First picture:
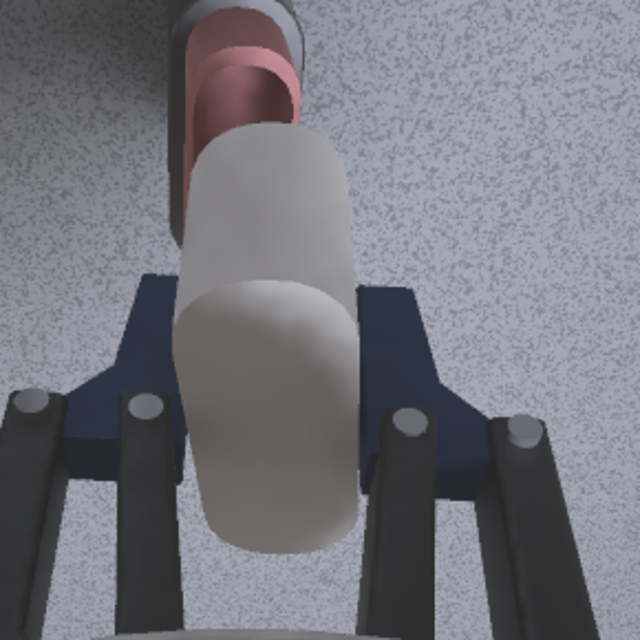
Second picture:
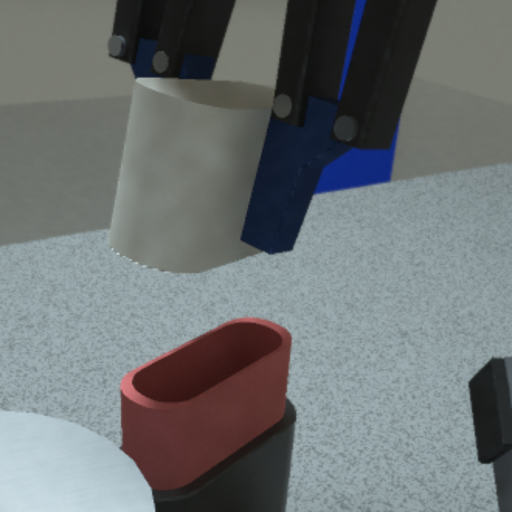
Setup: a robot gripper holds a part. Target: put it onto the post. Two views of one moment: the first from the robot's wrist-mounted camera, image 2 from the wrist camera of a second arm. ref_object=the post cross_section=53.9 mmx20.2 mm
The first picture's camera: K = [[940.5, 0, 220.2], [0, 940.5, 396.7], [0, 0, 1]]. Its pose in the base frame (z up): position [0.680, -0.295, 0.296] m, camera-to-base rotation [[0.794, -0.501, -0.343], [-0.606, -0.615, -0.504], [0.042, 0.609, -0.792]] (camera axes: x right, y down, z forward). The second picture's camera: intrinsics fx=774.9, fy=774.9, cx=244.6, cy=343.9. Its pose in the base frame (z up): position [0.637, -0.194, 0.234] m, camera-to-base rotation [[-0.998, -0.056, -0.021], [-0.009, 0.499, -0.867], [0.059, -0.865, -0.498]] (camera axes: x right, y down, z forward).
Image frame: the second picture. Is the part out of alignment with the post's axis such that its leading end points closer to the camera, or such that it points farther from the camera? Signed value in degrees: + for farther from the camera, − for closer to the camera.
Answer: -4

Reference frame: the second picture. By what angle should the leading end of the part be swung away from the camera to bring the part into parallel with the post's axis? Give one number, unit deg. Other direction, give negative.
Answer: 4

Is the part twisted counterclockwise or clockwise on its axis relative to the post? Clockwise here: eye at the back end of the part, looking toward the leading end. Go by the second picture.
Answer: Counterclockwise

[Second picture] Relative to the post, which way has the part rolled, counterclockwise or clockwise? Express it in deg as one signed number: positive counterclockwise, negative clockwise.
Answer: 7

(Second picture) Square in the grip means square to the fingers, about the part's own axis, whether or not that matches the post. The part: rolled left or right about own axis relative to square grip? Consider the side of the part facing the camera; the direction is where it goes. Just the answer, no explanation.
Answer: Right

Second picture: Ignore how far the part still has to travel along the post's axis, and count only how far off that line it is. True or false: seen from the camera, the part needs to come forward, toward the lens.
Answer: True

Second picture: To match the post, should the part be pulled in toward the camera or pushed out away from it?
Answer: Pulled in

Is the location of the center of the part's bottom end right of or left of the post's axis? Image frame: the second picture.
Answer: Left

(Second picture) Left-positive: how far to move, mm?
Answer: -2.7 mm

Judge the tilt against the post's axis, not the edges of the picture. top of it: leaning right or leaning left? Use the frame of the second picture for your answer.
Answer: right

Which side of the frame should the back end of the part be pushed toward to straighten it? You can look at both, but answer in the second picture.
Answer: Left

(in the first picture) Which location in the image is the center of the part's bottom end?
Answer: (275, 277)

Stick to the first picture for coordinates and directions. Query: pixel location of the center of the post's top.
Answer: (240, 192)

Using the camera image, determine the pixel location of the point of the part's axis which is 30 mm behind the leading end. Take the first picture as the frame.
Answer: (273, 415)

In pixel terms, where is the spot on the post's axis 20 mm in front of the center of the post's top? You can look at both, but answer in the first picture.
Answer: (246, 243)

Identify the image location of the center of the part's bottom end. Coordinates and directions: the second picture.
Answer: (205, 241)

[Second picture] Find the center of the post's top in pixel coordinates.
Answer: (211, 358)

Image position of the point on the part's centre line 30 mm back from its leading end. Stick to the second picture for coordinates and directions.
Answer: (233, 114)

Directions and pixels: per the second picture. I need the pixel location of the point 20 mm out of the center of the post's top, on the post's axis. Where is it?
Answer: (214, 287)

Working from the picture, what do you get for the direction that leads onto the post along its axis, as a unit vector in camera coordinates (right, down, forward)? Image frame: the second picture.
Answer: [-0.06, 0.87, 0.50]

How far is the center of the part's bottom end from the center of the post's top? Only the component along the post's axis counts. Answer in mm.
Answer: 30.7 mm

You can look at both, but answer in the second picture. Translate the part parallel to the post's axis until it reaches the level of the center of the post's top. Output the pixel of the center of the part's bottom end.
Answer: (201, 352)

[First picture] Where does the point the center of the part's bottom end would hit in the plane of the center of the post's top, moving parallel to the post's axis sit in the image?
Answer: (261, 195)
